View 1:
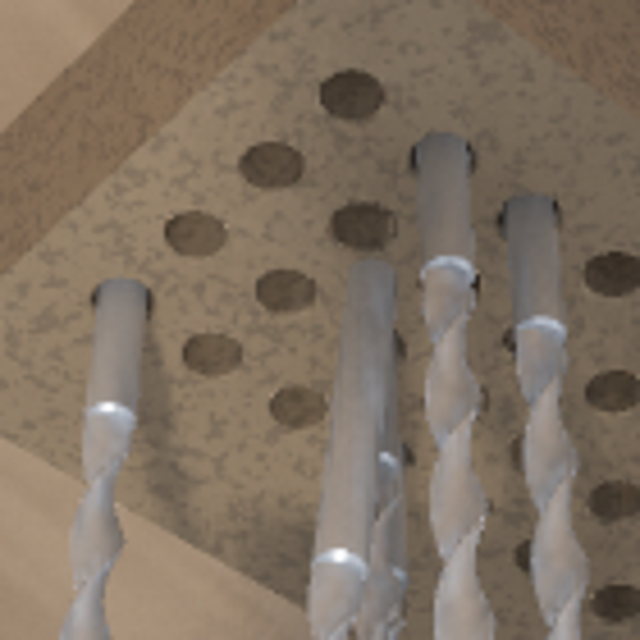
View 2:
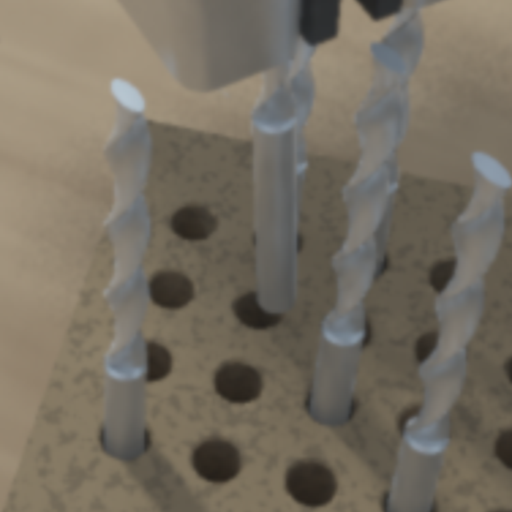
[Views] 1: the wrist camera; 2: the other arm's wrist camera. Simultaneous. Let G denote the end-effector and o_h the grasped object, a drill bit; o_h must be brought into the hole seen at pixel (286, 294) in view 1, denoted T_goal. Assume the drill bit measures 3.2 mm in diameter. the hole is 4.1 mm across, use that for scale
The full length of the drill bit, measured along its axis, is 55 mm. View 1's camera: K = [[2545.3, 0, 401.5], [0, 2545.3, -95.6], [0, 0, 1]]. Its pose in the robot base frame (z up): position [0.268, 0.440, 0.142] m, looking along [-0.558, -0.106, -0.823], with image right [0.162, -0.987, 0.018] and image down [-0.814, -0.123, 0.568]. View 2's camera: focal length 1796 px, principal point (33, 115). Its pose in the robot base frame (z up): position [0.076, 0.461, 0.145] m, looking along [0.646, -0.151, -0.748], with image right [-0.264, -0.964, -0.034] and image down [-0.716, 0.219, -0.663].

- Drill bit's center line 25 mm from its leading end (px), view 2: (274, 111)
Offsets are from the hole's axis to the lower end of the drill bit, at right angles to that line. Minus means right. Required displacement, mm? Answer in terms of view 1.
5.7 mm
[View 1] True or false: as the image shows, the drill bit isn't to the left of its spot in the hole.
True
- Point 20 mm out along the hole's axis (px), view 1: (279, 526)
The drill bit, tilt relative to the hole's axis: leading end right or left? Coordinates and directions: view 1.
Right
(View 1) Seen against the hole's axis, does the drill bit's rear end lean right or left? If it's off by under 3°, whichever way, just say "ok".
Left
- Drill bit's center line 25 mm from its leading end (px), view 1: (339, 578)
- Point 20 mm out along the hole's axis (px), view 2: (252, 233)
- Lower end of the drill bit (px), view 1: (373, 274)
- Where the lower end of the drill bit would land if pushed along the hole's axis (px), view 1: (373, 245)
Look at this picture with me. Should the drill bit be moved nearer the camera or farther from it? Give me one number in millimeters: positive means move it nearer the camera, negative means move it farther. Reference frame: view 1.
-4.4 mm
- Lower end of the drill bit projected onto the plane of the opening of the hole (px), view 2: (274, 318)
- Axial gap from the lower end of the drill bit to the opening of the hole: 2.7 mm
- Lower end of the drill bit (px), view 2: (276, 299)
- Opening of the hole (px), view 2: (238, 381)
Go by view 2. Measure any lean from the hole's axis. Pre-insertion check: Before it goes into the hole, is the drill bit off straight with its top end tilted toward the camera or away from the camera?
Its top end is tilted 3° toward the camera.
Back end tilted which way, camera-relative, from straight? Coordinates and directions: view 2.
Toward the camera.
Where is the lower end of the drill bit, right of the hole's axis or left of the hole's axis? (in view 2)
Right
